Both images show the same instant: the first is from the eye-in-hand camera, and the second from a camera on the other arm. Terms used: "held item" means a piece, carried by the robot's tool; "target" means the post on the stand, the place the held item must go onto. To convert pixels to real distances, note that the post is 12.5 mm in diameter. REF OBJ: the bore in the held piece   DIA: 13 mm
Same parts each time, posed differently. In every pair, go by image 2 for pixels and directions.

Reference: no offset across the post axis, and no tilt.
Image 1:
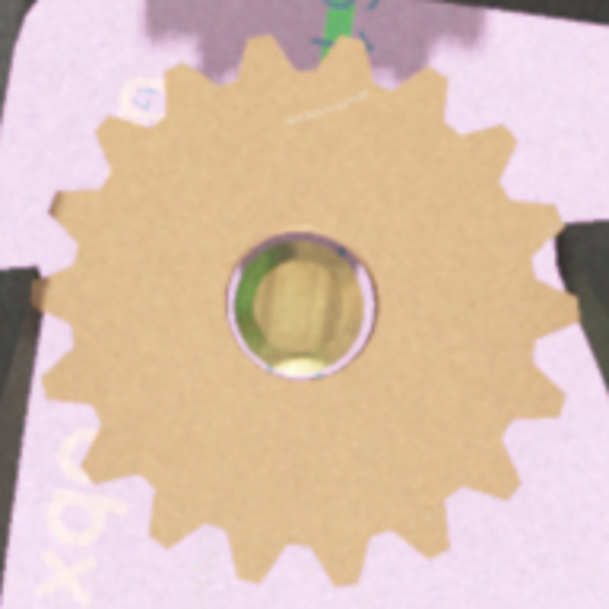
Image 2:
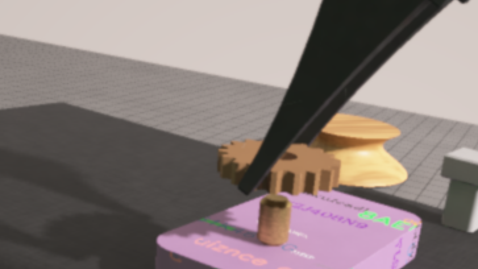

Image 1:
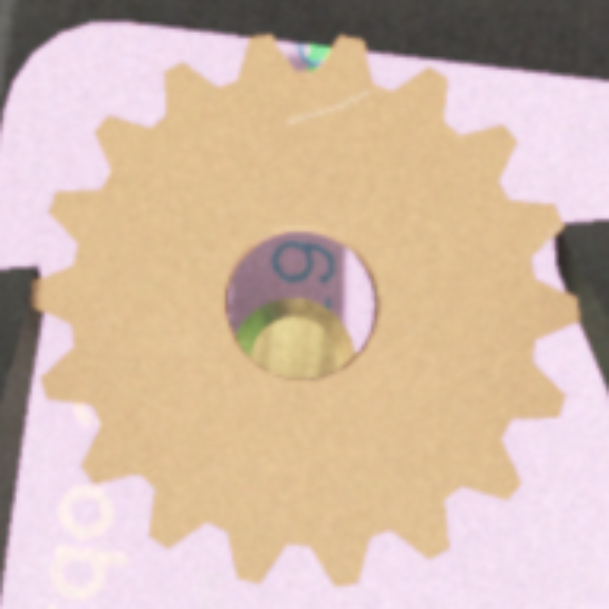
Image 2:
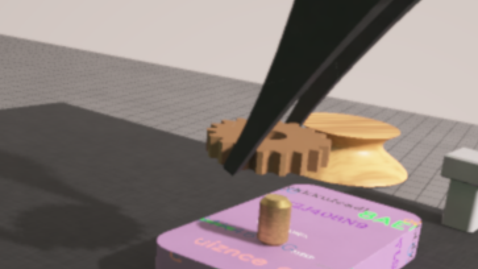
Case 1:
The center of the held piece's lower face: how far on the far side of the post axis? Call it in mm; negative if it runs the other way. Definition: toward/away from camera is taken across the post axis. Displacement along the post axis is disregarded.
2.0
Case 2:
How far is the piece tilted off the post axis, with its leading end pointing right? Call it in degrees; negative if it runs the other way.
0
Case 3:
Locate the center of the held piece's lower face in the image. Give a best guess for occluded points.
(268, 155)
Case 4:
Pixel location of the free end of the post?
(276, 197)
